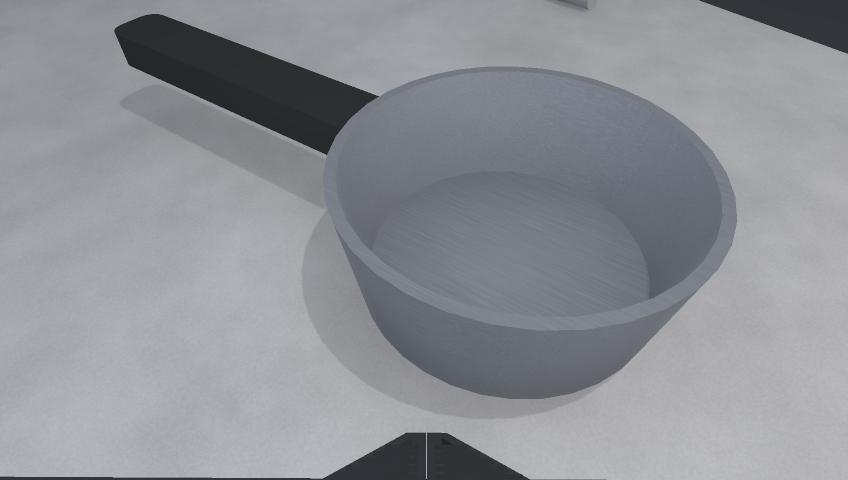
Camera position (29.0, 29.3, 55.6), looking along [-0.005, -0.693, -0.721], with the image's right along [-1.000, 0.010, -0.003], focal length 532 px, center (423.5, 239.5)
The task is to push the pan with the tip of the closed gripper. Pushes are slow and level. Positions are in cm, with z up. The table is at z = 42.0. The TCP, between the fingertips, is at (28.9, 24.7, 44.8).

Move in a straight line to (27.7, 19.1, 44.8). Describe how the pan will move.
It slides along with almost no turn.
